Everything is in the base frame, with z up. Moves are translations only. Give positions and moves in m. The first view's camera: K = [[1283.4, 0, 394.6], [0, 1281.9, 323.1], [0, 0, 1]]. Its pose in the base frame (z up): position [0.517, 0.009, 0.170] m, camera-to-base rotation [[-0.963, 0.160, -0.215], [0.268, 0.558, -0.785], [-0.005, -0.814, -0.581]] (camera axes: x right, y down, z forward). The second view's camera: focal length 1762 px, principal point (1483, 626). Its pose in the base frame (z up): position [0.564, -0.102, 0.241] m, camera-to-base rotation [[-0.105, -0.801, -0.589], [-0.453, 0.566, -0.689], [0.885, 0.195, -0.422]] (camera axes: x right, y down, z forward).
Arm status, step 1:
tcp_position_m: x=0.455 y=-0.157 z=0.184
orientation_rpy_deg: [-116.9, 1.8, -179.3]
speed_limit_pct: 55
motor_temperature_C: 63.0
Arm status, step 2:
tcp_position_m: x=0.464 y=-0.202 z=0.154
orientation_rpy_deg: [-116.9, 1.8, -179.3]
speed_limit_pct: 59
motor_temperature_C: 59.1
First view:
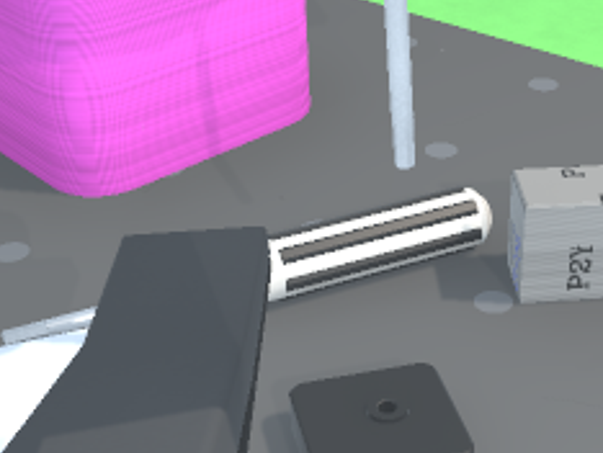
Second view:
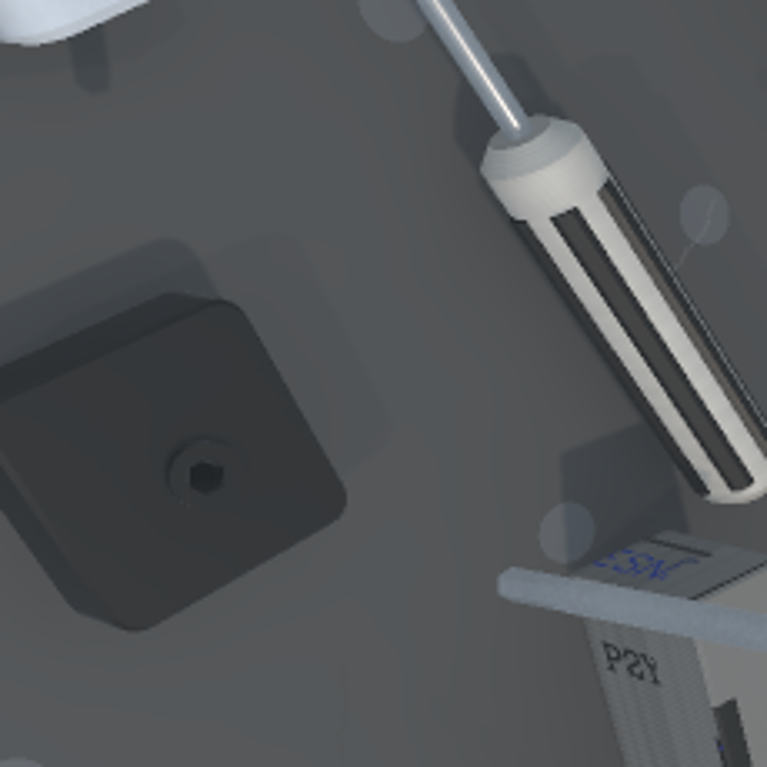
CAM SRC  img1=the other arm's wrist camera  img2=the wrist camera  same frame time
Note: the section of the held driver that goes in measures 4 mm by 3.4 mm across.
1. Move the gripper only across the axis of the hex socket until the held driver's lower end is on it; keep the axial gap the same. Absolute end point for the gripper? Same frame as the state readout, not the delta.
x=0.468 y=-0.202 z=0.154
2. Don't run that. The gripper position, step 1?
x=0.455 y=-0.157 z=0.184
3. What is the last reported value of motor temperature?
59.1 C
